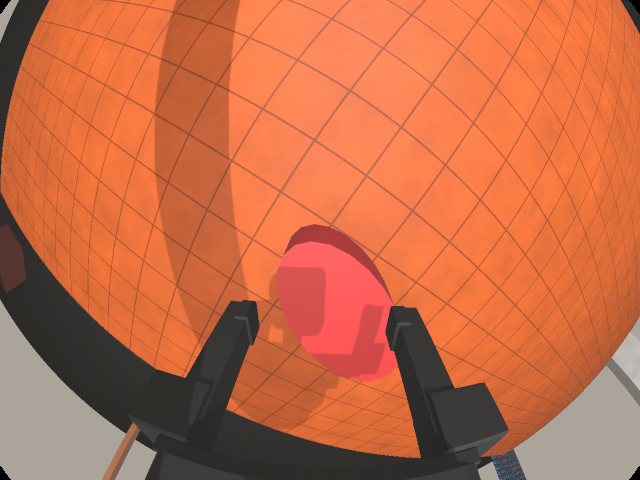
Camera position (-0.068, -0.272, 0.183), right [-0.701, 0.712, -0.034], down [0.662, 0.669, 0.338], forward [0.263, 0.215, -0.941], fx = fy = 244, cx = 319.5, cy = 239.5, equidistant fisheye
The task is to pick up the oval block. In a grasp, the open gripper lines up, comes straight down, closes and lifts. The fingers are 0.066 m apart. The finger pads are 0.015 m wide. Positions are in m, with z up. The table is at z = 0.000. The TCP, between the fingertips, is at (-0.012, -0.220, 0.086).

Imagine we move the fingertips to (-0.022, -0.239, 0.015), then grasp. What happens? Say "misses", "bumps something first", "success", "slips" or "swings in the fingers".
slips

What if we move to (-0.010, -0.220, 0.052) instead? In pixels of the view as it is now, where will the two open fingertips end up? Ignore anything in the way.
(269, 285) and (374, 289)

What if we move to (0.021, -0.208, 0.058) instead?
(252, 325) and (349, 331)

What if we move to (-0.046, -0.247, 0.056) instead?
(272, 218) and (392, 222)

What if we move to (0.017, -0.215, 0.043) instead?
(254, 304) and (347, 309)
